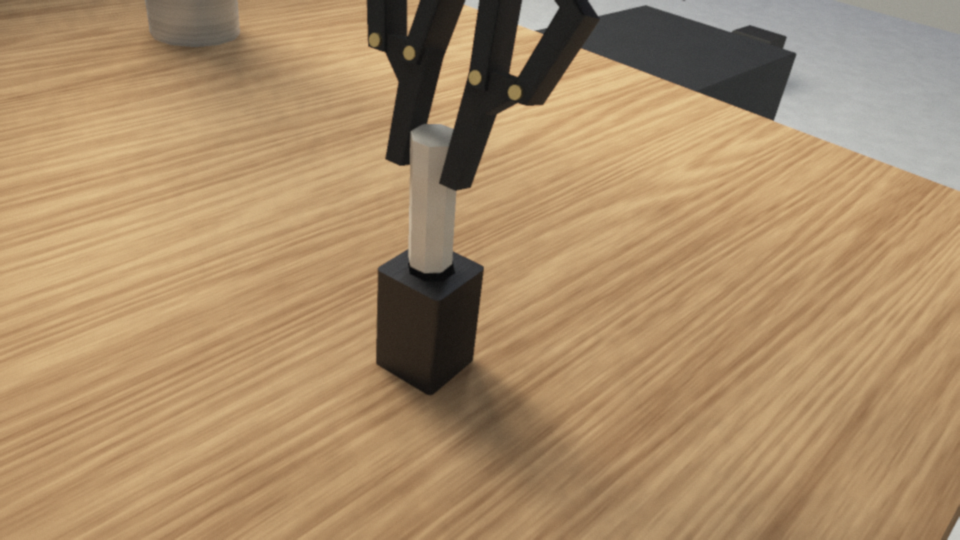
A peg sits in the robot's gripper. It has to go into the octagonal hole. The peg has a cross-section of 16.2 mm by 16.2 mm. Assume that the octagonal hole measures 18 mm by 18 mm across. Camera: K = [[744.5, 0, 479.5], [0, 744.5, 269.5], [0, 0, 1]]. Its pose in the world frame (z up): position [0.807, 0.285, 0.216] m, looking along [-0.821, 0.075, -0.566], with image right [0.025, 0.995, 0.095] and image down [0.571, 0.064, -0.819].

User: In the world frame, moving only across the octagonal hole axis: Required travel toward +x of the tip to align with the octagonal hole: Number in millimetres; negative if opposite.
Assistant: -0.1
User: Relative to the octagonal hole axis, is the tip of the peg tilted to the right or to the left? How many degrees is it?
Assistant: right, 1.4°
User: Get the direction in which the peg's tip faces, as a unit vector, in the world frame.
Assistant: [-0.05, 0.02, -1.00]
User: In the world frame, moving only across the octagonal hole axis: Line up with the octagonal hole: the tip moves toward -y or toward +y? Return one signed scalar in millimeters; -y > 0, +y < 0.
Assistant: -0.8
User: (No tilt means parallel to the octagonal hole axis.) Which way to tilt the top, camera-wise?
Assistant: Away from the camera.
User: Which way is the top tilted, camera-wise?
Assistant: Toward the camera.
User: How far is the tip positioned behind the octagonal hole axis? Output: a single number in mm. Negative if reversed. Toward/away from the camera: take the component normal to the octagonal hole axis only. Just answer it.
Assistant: -0.1
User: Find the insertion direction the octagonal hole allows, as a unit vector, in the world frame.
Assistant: [0.00, 0.00, -1.00]
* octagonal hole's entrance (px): (431, 268)
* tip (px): (430, 261)
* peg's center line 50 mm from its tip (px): (434, 146)
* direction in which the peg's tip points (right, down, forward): [-0.07, 0.79, 0.61]
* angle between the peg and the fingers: 18.8°
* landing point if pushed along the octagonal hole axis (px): (429, 268)
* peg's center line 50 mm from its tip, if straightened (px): (438, 143)
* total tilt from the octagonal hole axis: 3.0°
